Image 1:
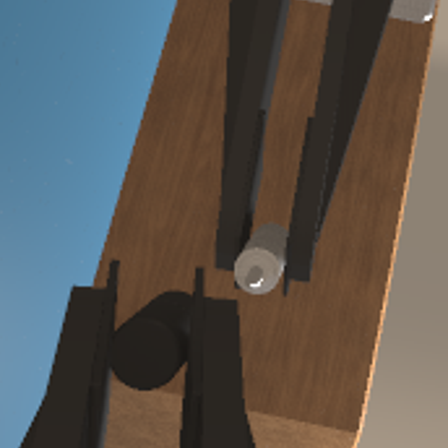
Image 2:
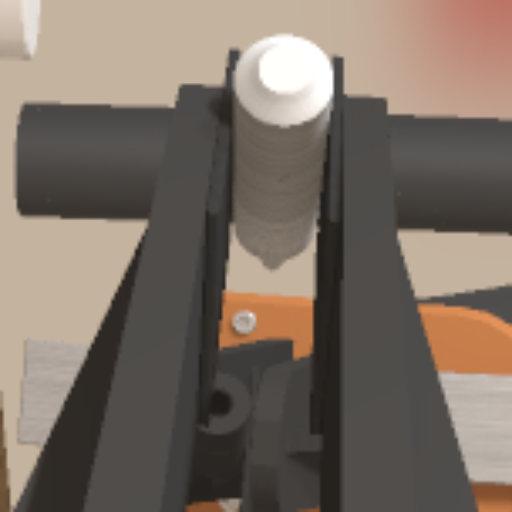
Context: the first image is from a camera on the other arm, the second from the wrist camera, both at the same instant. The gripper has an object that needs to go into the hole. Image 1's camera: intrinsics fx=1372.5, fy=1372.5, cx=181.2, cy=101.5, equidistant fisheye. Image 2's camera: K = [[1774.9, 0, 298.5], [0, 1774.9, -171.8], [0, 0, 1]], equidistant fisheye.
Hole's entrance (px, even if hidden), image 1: [175, 322]
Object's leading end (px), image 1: [249, 285]
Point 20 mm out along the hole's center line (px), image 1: [196, 301]
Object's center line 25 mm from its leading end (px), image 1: [262, 261]
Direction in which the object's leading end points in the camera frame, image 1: [-0.14, 0.04, -0.99]
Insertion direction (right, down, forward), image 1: [-0.15, 0.00, -0.99]
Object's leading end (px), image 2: [271, 270]
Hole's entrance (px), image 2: [217, 403]
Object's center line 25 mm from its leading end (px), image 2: [277, 184]
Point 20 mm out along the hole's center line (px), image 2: [219, 355]
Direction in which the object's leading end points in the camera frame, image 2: [-0.03, 0.55, 0.84]
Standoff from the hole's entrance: 48.2 mm
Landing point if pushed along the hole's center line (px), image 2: [256, 401]
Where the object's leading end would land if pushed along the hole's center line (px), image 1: [212, 333]

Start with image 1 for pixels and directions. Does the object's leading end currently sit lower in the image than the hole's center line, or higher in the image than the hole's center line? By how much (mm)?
1.3 mm lower

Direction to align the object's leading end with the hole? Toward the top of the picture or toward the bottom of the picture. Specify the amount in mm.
1.3 mm up

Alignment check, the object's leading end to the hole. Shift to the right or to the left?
Left

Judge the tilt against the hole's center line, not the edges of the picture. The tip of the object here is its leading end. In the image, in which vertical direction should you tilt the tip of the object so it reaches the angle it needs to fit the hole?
Up
